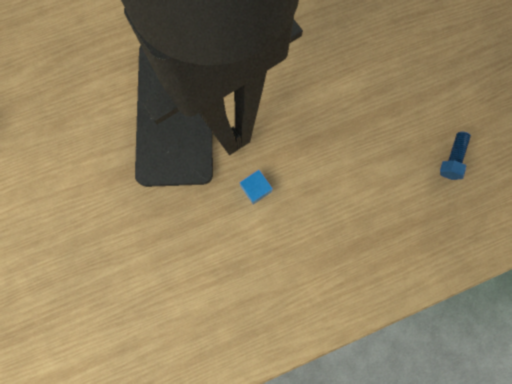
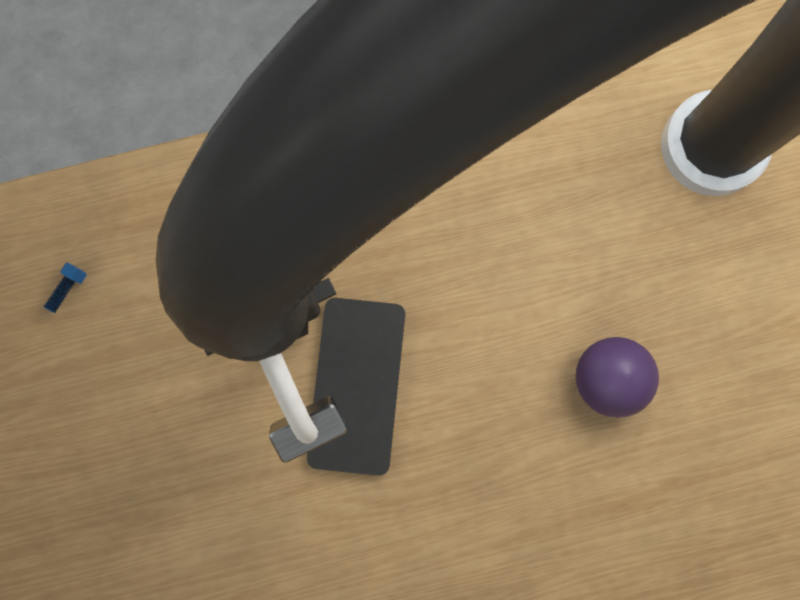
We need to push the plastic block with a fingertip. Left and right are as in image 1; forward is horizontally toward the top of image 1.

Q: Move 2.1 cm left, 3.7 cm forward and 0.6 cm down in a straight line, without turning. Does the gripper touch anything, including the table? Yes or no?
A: Yes
